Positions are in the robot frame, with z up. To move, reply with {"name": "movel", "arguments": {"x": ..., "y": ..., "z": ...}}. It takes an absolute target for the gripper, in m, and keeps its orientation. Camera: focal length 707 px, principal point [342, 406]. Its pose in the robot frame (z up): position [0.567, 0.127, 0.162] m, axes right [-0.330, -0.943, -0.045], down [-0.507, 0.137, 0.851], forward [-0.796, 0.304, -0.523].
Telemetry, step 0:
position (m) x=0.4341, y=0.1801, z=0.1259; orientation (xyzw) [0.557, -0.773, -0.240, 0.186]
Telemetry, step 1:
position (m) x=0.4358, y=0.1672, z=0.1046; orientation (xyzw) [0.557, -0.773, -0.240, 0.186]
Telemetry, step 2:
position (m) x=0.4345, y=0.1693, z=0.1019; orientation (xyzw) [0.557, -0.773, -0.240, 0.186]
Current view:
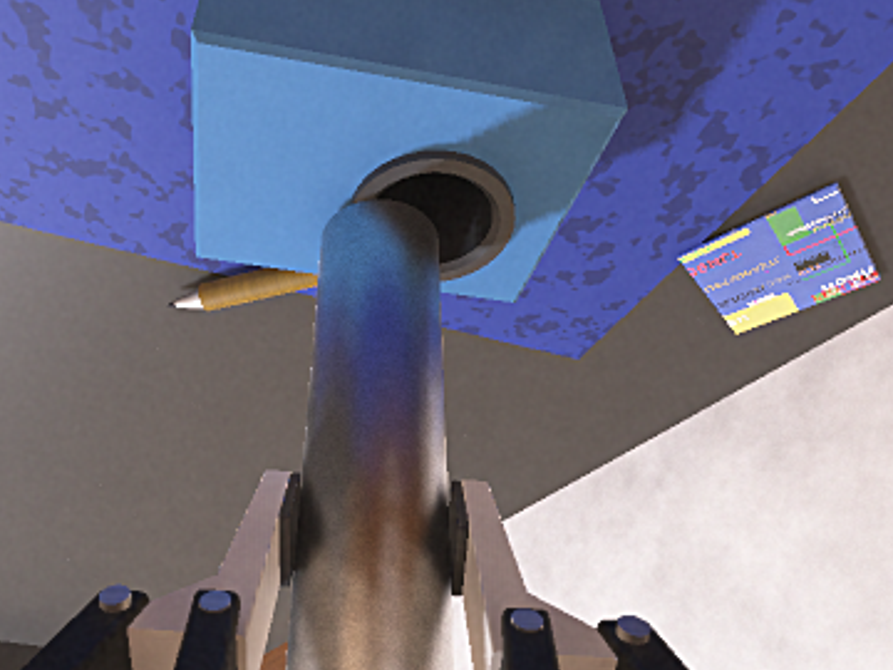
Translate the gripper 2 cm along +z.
{"name": "movel", "arguments": {"x": 0.4345, "y": 0.1693, "z": 0.1219}}
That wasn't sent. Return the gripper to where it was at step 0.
{"name": "movel", "arguments": {"x": 0.4341, "y": 0.1801, "z": 0.1259}}
